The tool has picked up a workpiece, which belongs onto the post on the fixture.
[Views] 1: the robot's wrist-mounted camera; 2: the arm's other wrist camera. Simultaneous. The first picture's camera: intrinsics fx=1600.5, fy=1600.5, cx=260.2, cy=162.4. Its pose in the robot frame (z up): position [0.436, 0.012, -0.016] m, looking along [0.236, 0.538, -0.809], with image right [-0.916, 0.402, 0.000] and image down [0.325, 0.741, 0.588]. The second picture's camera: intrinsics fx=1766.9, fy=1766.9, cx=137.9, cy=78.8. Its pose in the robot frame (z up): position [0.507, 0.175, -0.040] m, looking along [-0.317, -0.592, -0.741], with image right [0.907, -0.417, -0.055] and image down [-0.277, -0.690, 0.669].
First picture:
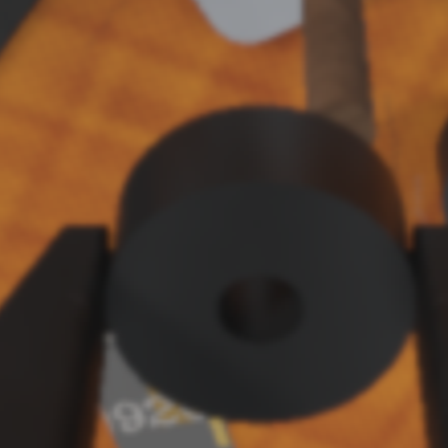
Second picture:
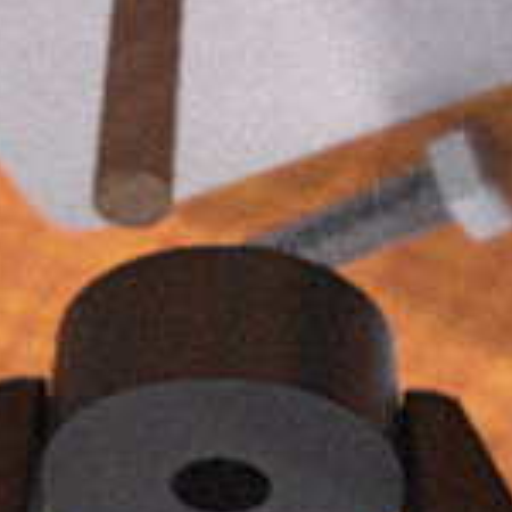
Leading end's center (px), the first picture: (260, 225)
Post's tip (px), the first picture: (341, 133)
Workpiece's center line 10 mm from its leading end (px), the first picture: (260, 301)
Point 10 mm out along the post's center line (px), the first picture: (346, 201)
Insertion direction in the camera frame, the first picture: [0.00, -0.59, 0.81]
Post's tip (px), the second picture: (132, 201)
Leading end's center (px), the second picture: (224, 350)
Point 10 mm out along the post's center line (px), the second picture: (124, 302)
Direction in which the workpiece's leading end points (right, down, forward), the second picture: [0.06, -0.70, 0.71]
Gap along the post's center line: 13.8 mm
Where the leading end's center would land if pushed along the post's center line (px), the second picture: (227, 207)
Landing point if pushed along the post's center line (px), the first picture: (260, 129)

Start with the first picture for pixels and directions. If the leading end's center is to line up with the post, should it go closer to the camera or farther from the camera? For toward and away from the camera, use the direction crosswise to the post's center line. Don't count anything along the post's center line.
Farther

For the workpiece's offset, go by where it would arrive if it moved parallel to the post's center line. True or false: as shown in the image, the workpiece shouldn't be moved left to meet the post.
True

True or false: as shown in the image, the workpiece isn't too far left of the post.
False

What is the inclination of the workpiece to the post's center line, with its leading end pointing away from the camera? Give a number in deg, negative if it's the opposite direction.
2

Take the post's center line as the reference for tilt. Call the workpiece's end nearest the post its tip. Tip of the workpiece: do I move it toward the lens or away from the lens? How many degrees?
Toward the lens, 2°

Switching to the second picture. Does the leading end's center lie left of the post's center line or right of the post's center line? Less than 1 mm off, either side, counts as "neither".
Right

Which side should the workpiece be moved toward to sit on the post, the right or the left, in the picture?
left
